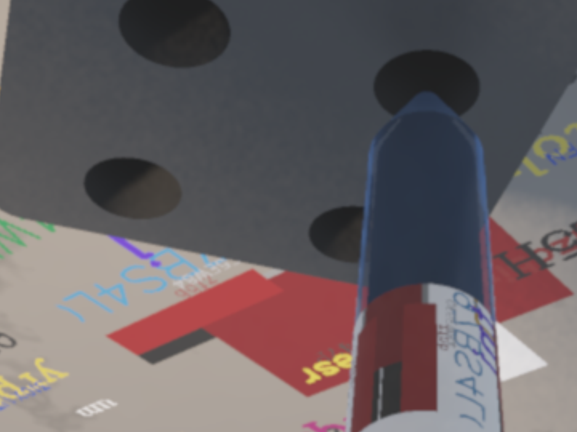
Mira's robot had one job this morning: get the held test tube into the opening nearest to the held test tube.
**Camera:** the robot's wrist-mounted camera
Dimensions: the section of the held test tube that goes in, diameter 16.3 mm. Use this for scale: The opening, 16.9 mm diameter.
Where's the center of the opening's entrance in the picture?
(426,88)
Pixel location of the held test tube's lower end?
(426,102)
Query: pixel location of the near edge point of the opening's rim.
(426,49)
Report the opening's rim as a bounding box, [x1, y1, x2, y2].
[373, 49, 480, 124]
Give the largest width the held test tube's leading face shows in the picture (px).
26 px
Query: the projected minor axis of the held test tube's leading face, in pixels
22 px
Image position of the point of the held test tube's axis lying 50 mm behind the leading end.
(425,342)
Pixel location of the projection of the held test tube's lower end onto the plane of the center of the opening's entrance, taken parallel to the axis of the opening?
(426,78)
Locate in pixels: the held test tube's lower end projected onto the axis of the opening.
(426,112)
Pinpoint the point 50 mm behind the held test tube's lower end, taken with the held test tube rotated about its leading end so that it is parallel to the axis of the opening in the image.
(426,408)
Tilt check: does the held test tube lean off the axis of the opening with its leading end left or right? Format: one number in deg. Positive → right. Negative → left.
+0.2
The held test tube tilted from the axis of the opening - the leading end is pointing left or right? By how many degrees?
right, 0.2 degrees
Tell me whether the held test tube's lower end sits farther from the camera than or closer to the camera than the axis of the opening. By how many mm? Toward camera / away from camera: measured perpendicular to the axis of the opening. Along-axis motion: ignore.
closer, 2.2 mm
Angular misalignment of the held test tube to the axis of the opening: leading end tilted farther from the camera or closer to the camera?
farther
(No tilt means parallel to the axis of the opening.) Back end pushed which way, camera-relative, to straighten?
Away from the camera.
